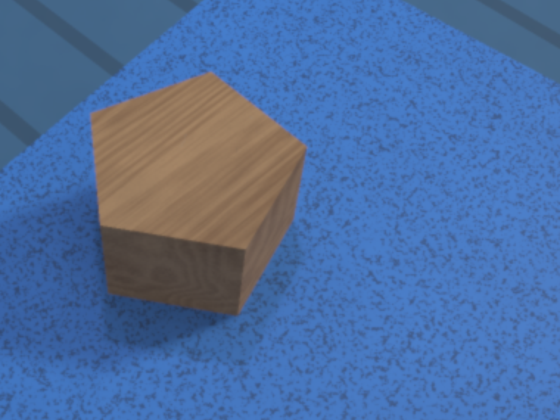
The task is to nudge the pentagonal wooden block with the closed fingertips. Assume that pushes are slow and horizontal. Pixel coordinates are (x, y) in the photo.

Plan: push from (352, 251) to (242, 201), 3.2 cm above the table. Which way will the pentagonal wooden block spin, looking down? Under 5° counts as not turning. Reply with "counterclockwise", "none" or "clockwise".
none
